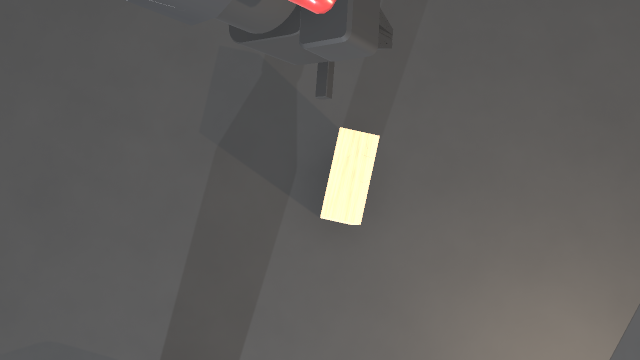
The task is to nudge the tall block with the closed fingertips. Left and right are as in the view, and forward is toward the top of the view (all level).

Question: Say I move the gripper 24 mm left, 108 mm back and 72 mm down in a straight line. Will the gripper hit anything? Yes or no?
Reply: Yes
